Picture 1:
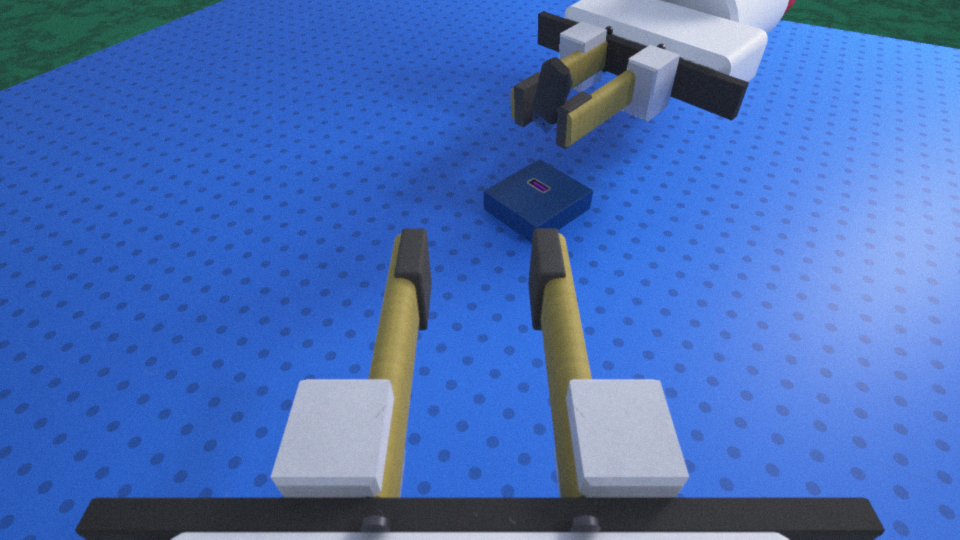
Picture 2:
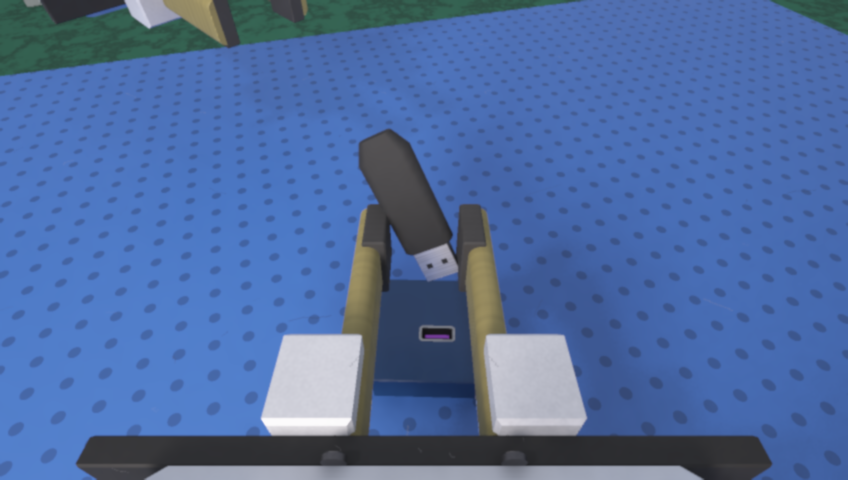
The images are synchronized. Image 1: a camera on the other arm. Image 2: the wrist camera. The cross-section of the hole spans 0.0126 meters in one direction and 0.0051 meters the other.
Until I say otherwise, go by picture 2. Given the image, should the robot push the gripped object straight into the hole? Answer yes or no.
No. Tilt the gripped object's top 26° right and 19° towards the camera, pivoting on its tip. Move the gripped object 1.6 mm left. Then push it straight in.
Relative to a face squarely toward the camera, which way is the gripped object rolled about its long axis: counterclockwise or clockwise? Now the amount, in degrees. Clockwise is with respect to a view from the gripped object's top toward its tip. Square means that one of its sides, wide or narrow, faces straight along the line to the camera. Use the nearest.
clockwise, 16°
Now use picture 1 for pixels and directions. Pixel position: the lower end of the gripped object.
(541, 123)
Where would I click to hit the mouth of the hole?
(538, 185)
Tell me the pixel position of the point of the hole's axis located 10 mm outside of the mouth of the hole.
(539, 171)
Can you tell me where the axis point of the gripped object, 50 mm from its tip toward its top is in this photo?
(559, 67)
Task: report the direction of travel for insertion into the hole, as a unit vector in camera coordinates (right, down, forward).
[0.02, 0.68, 0.73]
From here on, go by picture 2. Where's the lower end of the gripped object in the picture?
(444, 273)
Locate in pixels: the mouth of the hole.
(437, 333)
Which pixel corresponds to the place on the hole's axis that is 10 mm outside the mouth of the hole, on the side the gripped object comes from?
(437, 320)
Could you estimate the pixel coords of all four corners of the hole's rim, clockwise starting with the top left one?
(421, 327), (452, 328), (452, 339), (421, 338)
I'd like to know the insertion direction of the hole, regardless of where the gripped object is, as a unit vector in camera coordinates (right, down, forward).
[0.00, 0.67, 0.75]
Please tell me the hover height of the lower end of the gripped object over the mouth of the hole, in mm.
40.3 mm
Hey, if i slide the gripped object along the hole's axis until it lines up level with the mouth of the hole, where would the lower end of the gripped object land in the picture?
(441, 333)
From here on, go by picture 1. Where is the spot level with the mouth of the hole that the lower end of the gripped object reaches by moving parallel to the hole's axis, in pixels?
(536, 184)
